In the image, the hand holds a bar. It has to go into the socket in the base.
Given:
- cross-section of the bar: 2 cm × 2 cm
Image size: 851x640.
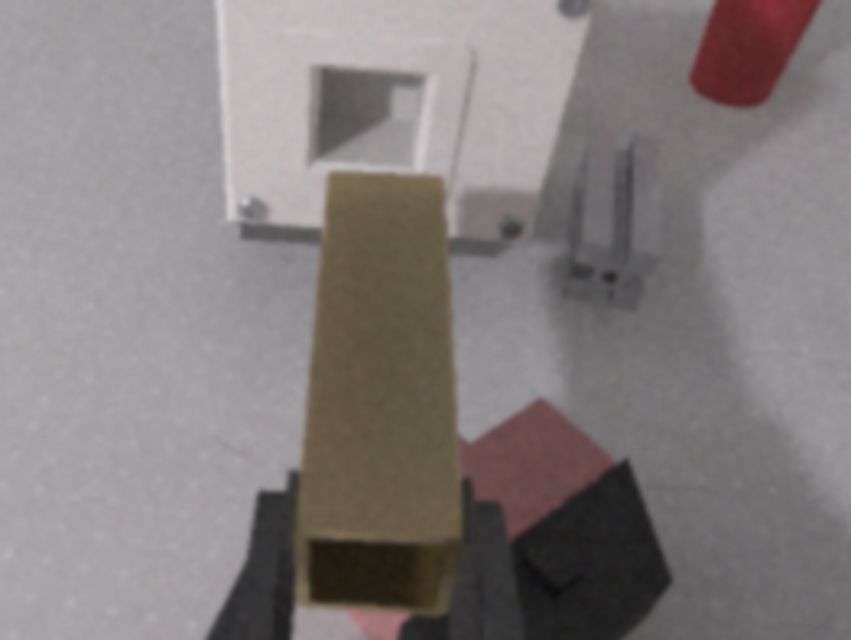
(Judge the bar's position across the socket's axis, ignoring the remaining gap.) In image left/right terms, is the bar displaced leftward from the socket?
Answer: No
